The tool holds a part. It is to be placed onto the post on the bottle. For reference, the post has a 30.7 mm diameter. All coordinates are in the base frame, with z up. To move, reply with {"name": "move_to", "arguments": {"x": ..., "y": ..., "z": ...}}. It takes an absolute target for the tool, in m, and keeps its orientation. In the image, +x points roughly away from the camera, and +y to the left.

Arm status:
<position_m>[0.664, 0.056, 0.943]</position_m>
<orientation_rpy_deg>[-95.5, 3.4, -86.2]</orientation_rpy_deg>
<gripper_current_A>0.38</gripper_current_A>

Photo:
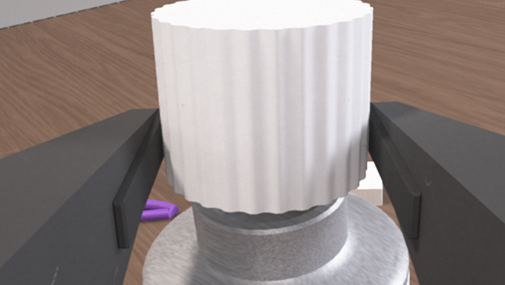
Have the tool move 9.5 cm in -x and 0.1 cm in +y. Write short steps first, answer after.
Now at [0.664, 0.056, 0.943]
Move by [-0.095, 0.001, 0.000]
x: 0.664 - 0.095 = 0.569
y: 0.056 + 0.001 = 0.057
z: 0.943 + 0.000 = 0.943
So: {"name": "move_to", "arguments": {"x": 0.569, "y": 0.057, "z": 0.943}}
